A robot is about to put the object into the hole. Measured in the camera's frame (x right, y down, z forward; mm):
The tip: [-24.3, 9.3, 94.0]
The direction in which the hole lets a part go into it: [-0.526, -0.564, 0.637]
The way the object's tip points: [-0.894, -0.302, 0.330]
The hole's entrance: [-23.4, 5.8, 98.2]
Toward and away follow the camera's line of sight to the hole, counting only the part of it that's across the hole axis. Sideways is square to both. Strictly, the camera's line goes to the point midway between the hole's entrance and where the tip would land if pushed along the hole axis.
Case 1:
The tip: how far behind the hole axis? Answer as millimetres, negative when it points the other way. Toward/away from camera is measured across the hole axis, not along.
-1

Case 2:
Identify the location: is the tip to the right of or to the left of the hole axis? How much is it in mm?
4 mm left

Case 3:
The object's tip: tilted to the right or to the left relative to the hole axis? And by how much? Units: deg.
31 deg left

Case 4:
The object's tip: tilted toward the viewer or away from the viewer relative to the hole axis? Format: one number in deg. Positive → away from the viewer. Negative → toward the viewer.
-8
